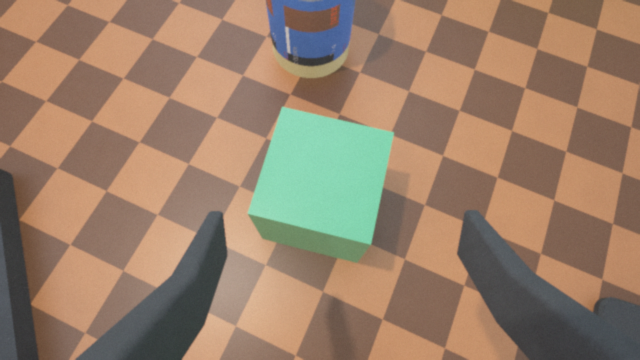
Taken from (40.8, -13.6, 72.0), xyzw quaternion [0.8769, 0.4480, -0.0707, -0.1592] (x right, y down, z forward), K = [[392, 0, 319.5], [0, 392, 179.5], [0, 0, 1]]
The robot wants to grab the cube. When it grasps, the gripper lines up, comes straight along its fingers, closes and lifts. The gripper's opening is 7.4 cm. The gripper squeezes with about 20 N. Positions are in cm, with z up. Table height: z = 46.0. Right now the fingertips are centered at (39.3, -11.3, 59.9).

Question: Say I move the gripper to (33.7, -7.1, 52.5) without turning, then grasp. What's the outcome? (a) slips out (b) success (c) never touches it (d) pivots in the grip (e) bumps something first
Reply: b

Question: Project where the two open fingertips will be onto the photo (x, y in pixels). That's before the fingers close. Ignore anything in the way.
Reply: (266, 137) and (399, 137)

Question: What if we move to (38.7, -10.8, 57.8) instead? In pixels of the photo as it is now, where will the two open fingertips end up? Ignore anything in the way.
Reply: (241, 226) and (441, 225)

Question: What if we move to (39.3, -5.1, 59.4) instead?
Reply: (378, 136) and (582, 136)

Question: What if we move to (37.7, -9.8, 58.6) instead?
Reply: (246, 183) and (449, 183)

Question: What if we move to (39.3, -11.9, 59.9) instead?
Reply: (208, 246) and (446, 245)

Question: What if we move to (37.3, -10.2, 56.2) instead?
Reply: (241, 201) and (417, 200)

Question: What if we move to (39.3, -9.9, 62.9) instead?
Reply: (249, 175) and (545, 174)

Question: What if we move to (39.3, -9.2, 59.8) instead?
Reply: (281, 198) and (506, 197)
